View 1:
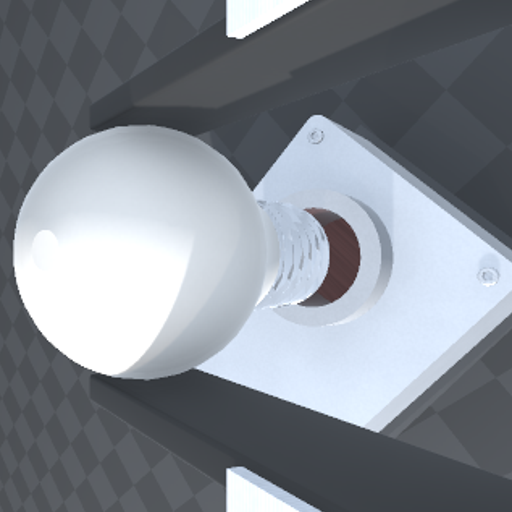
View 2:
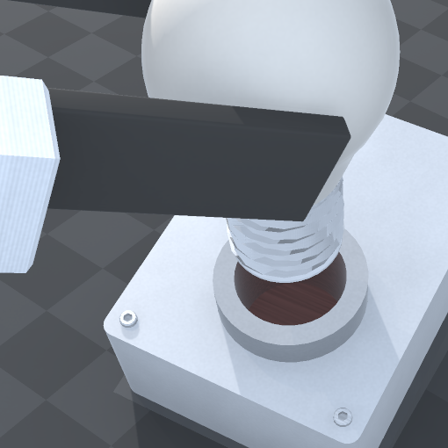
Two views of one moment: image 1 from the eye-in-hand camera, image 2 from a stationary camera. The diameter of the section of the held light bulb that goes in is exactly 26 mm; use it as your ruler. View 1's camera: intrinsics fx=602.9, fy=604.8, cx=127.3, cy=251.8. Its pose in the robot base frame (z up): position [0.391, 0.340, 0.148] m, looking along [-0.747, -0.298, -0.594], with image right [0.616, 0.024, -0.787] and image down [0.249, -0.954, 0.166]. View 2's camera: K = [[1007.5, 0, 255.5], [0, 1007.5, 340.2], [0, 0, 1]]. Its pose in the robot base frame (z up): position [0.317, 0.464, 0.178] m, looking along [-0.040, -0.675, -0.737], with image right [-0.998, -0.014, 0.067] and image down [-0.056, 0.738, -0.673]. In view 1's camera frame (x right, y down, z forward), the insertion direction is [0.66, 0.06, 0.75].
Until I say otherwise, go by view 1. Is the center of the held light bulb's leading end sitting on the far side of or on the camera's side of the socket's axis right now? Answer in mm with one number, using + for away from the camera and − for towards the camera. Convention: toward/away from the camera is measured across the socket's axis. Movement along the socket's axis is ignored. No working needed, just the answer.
0.0
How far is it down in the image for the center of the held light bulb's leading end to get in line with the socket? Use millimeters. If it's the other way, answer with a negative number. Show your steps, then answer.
Leading end at (282, 255), socket at (310, 257)
Gap along the axis ≈ 16.1 mm
Pushed straight in, it lands at (310, 258)
Its miss has a component of 1.1 px down in the image
Scale that way ≈ 3.72 px/mm
Offset = 1.1 / 3.72 = 0.3 mm
Answer: -0.3
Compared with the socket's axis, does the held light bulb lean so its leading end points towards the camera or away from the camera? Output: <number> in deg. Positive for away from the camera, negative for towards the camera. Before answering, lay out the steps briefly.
If it were straight, the held light bulb would be seen about 27° from end-on
It's seen about 28° from end-on
Its back end leans 28 - 27 = 1° away from the camera, so its leading end points towards the camera
Answer: -1
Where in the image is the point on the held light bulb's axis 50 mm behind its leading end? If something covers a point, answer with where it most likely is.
(155, 252)
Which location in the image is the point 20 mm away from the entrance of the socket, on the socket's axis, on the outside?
(275, 253)
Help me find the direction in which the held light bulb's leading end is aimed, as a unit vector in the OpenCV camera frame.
[0.67, 0.01, 0.74]
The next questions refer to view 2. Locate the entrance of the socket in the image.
(290, 275)
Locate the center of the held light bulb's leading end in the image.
(286, 237)
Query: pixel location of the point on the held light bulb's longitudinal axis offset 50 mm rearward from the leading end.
(272, 75)
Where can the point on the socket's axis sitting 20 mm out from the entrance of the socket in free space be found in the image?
(285, 229)
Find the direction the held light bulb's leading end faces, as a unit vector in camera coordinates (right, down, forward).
[0.08, 0.50, 0.86]
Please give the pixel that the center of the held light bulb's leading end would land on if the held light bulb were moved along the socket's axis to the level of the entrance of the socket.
(290, 274)
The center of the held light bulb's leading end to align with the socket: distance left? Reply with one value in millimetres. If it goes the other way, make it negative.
0.0
